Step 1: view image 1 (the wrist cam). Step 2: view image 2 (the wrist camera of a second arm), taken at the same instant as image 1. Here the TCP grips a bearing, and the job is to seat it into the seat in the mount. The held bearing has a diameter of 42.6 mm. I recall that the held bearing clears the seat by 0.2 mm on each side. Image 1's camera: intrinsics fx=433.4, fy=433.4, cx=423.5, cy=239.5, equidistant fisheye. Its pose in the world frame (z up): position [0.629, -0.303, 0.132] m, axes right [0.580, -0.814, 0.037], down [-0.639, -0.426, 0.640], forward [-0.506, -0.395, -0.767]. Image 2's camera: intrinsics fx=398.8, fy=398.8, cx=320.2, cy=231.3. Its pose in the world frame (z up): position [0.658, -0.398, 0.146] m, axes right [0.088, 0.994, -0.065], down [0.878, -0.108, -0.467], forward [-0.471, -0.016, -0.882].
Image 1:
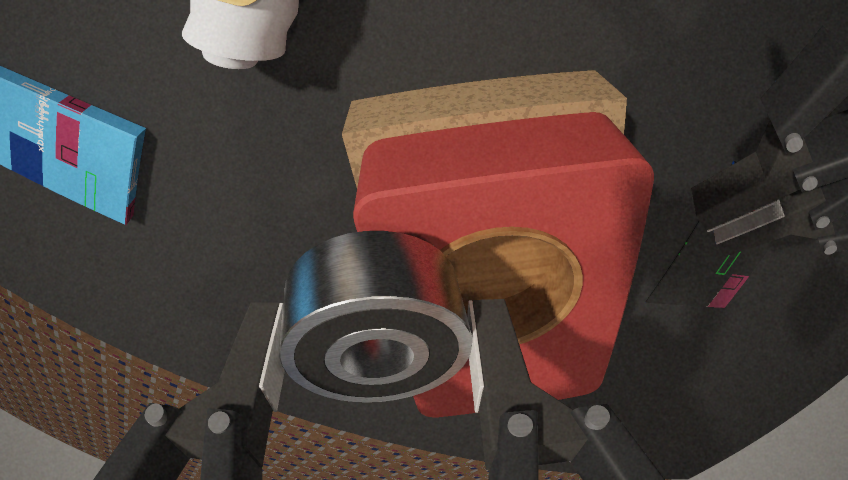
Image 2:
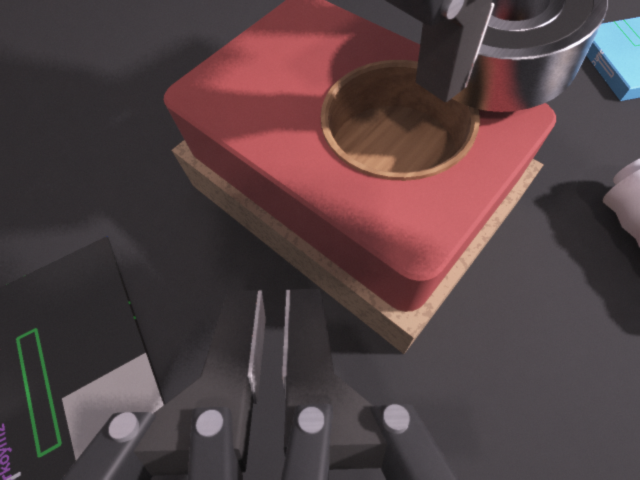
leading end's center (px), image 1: (371, 296)
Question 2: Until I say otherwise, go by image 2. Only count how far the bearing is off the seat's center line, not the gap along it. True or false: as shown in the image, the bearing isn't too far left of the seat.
True
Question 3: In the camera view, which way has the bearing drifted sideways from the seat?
To the right
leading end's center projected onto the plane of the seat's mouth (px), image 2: (494, 73)
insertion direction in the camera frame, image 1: [-0.04, -0.64, 0.77]
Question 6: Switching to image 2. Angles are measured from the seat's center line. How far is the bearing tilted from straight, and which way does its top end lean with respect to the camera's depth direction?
4 degrees, top end toward the camera
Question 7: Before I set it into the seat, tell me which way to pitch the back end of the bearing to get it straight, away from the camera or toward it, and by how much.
Away from the camera by 4°
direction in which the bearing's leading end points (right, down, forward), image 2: [0.18, 0.43, 0.88]
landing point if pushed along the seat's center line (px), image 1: (372, 279)
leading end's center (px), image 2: (500, 57)
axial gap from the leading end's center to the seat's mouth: 5.9 mm
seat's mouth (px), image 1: (499, 299)
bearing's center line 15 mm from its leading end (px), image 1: (375, 347)
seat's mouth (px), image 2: (398, 113)
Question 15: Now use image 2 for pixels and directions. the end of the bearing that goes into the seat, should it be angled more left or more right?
left
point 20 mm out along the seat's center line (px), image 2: (406, 56)
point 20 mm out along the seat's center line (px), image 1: (511, 359)
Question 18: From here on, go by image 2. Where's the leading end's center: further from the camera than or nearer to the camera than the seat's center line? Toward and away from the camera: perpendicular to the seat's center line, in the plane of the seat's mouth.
further
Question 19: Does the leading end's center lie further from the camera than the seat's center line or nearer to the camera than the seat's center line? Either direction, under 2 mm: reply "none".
further
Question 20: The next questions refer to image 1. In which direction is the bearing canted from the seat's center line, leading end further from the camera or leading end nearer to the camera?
nearer
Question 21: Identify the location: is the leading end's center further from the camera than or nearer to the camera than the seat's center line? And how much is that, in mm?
nearer, 11.7 mm
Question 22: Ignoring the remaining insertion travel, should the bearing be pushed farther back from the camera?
Yes.
